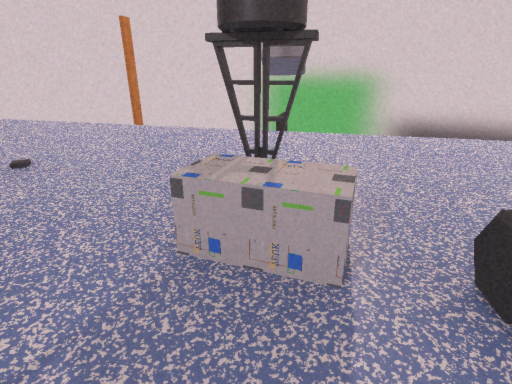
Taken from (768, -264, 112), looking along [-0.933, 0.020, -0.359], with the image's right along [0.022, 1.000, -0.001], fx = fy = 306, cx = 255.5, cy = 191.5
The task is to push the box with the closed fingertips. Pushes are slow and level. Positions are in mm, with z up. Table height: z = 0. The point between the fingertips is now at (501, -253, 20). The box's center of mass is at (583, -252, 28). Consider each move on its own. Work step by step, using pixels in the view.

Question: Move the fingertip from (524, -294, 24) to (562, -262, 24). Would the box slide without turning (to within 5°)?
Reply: Center of mass: (266, 210)
Path: (214, 185) to (252, 203)
Looking along the push, its line passes 7 mm left of the center of mass.
The fingertip meets that side 62° from head-on, so it slides along it, and the force ends up right of the center of mass.
That turns it counterclockwise.
Answer: No.

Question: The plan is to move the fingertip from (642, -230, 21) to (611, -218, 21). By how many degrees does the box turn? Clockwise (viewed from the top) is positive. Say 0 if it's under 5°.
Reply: Center of mass: (266, 210)
Path: (317, 271) to (327, 239)
Looking along the push, its line passes 42 mm right of the center of mass.
Pushing on the right turns it counterclockwise.
Answer: -14
